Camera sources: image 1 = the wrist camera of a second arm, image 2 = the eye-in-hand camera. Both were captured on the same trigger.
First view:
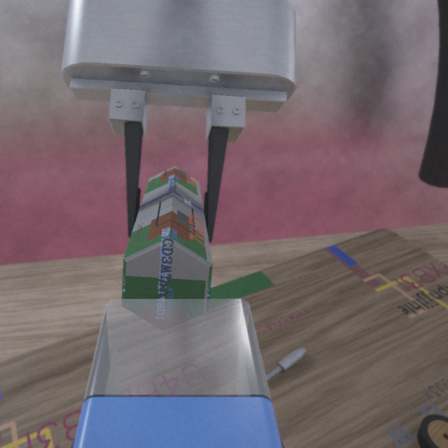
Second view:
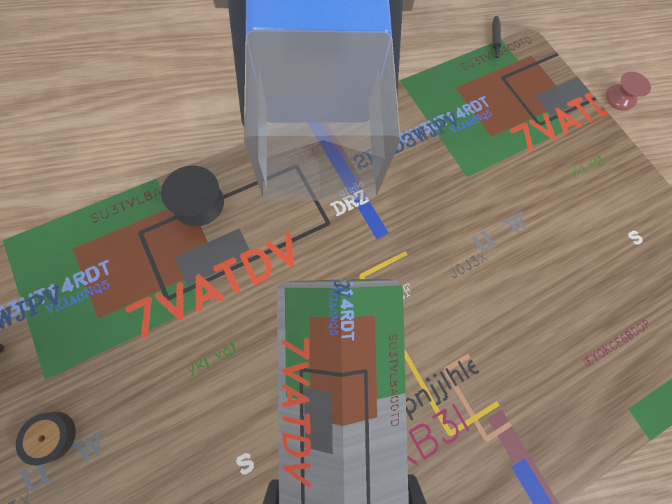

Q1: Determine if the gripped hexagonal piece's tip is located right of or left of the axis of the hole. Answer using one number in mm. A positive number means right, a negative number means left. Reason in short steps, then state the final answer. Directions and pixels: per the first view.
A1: Tip at (166, 286), hole at (177, 361)
Gap along the axis ≈ 33.0 mm
Pushed straight in, it lands at (163, 357)
Its miss has a component of 14.0 px left
Scale that way ≈ 3.43 px/mm
Offset = 14.0 / 3.43 = 4.1 mm
=> -4.1

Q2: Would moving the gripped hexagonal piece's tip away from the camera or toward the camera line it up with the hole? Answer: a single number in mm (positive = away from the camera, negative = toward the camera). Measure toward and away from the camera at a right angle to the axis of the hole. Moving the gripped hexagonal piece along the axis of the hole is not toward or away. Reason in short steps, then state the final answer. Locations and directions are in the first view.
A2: The first view: tip at (166, 286), hole at (177, 361)
The second view: tip at (339, 280), hole at (321, 174)
Let g be the gap along the axis, d the offset away from the first view's camera, and s the offset to the right in the first view
s ≈ -4.1 mm
In the first view it looks 24.8 mm out along the axis: 0.72 g - 0.7 d - 0.01 s = 24.8
In the second view it looks 29.4 mm out along the axis: 0.91 g + 0.41 d - 0.01 s = 29.4
Solving: g = 32.9 mm, d = -1.5 mm
=> 1.5

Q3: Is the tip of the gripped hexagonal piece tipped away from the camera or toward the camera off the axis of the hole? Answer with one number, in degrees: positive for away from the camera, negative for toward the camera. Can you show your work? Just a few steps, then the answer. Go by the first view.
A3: Tip at (166, 286)
50 mm back along its center line: (170, 237)
If it were straight, that would be at (169, 220)
The difference has a component of 16.4 px away from the camera
At about 1.86 px/mm, that's 16.4 / 1.86 = 8.8 mm
Its back end leans asin(8.8 / 50) = 10° that way, so its tip points toward the camera
=> -10

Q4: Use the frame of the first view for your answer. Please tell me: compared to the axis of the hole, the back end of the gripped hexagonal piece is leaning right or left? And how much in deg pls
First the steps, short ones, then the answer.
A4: Tip at (166, 286)
50 mm back along its center line: (170, 237)
If it were straight, that would be at (169, 220)
The difference has a component of 1.3 px right
At about 2.12 px/mm, that's 1.3 / 2.12 = 0.6 mm
Its back end leans asin(0.6 / 50) = 1° that way, so its tip points left
=> right, 1 deg

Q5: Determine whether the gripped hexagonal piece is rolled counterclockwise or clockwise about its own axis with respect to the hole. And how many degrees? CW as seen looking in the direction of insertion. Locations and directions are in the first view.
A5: counterclockwise, 4 deg

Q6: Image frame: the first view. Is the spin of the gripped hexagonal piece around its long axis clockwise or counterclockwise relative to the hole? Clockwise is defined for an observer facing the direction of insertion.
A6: counterclockwise
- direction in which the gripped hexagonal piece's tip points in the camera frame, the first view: [-0.01, 0.20, -0.98]
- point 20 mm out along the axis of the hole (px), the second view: (323, 237)
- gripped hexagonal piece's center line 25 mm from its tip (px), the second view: (341, 371)
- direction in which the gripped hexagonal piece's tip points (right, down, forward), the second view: [-0.02, -1.00, 0.05]
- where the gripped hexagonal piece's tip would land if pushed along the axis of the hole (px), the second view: (335, 171)

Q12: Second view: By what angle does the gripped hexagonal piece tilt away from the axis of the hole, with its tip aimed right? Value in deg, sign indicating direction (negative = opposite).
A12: 1
